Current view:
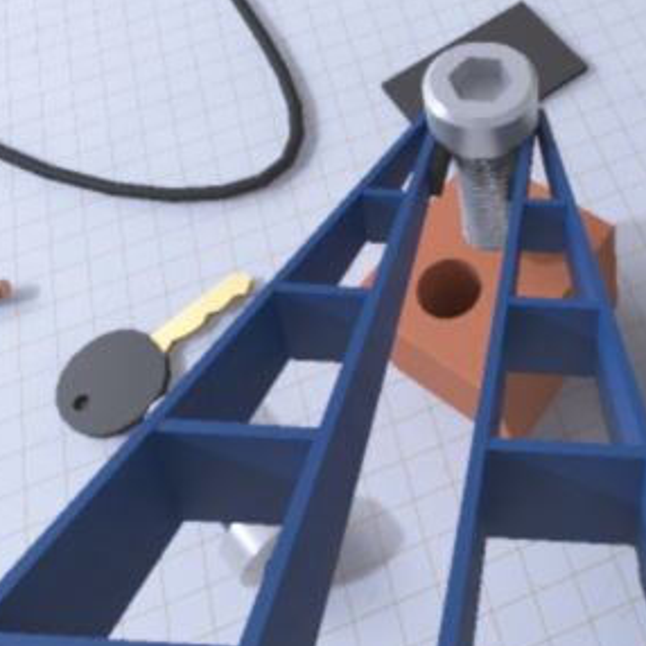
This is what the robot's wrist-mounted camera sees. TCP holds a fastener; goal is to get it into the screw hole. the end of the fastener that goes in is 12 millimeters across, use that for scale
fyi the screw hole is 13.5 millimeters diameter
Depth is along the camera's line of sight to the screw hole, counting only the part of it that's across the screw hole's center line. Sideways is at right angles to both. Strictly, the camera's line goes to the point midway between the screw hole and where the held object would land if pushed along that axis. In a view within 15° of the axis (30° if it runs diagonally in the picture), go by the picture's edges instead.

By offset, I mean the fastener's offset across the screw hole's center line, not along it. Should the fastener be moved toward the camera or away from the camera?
toward the camera

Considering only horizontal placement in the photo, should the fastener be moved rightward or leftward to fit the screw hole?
It should be moved leftward.

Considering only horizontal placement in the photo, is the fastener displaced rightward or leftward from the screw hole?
It's displaced rightward.

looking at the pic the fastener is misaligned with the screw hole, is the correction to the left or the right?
to the left

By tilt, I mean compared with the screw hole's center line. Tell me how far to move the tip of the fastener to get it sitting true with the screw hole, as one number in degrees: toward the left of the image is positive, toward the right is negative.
-6.0°

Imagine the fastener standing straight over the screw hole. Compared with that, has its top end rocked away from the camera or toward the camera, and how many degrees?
Away from the camera, 1.7 degrees.

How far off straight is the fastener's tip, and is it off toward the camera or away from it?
1.7°, toward the camera

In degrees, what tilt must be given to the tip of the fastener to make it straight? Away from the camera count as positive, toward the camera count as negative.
+1.7°
